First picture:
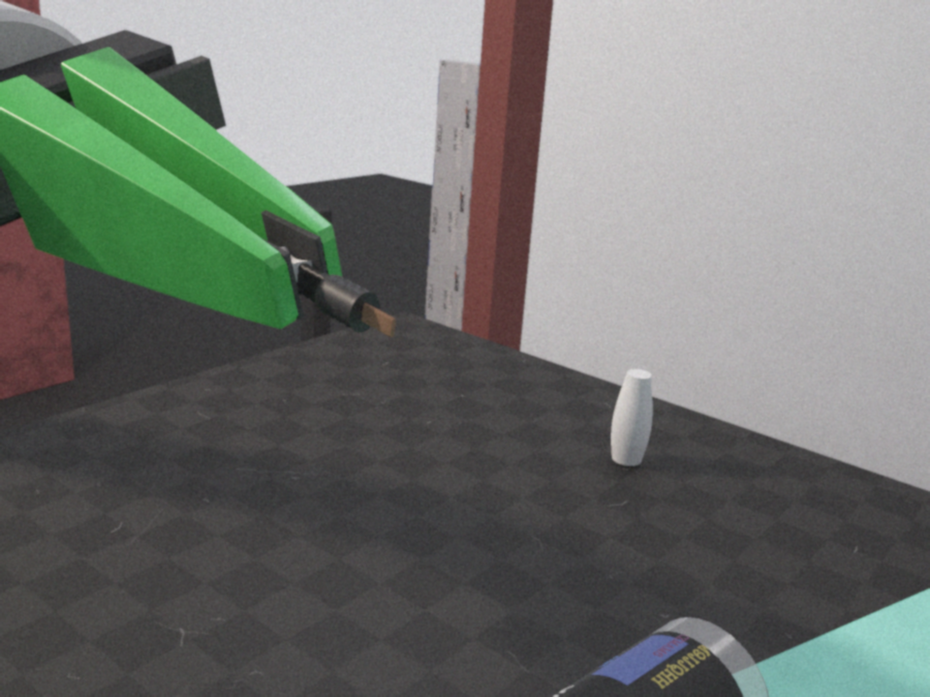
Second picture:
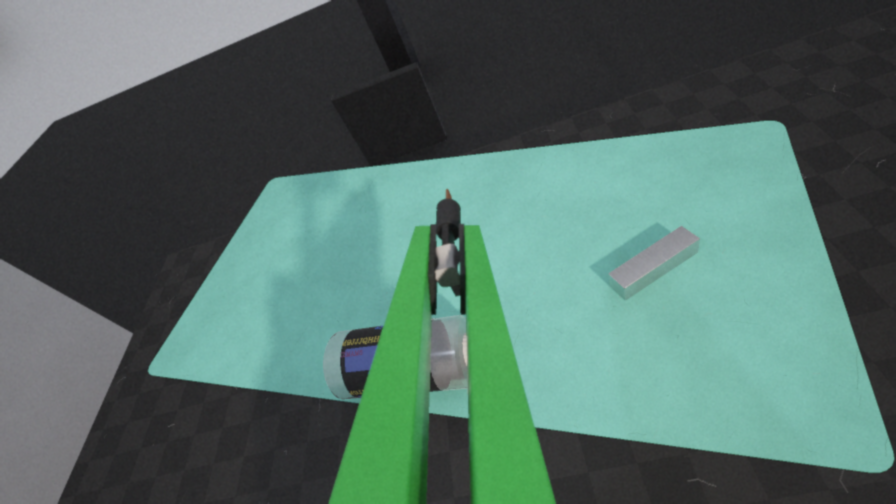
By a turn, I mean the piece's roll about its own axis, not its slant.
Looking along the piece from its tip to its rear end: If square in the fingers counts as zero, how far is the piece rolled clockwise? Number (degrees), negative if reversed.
17.5
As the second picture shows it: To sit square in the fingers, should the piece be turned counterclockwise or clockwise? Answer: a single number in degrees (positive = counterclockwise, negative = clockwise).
-17.5
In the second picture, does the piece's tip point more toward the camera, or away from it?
Away
